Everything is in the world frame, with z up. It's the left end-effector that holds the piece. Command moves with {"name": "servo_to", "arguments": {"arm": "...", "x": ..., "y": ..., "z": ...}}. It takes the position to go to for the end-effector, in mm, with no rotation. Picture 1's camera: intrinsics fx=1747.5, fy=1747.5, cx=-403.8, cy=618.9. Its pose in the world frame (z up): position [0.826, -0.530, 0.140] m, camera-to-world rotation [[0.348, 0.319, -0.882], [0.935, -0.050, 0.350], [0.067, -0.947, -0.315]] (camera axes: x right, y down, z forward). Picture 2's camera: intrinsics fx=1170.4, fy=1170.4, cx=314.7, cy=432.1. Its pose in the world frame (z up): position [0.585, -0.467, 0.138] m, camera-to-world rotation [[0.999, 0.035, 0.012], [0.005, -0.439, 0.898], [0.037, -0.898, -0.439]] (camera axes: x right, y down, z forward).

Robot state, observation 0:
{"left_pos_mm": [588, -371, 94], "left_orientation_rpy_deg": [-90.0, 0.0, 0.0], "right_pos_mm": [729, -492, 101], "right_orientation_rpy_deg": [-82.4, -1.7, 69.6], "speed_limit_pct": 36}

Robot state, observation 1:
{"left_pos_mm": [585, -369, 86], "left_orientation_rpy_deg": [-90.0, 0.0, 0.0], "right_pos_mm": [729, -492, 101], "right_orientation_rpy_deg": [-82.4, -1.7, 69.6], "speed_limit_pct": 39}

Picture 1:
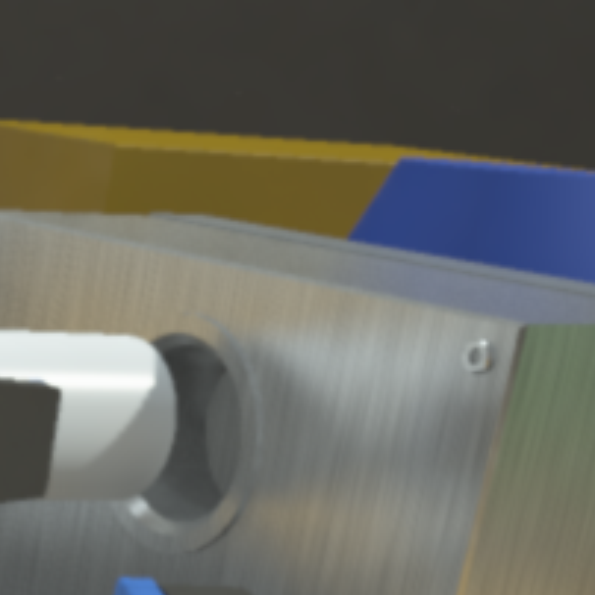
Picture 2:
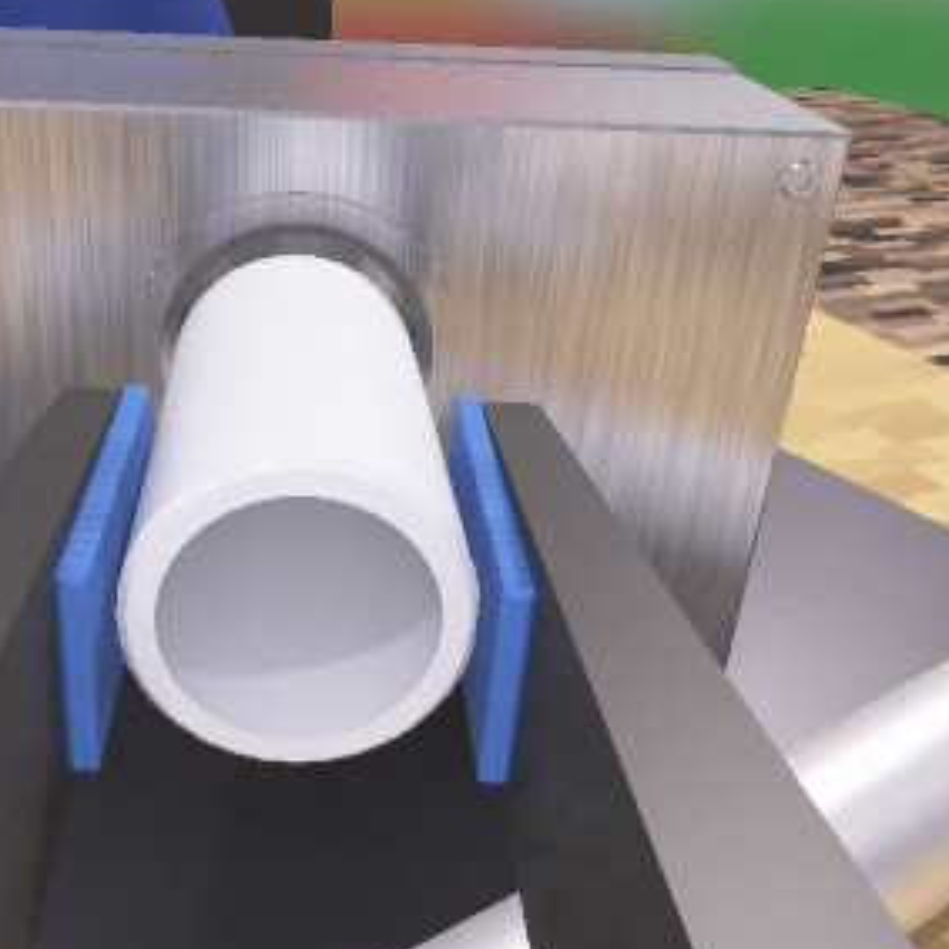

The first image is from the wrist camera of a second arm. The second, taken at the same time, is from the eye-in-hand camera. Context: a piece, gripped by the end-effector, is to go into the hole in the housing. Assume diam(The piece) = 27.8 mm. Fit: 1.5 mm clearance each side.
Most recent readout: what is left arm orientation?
[-90.0, 0.0, 0.0]

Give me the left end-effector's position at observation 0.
[588, -371, 94]

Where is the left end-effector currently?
[585, -369, 86]
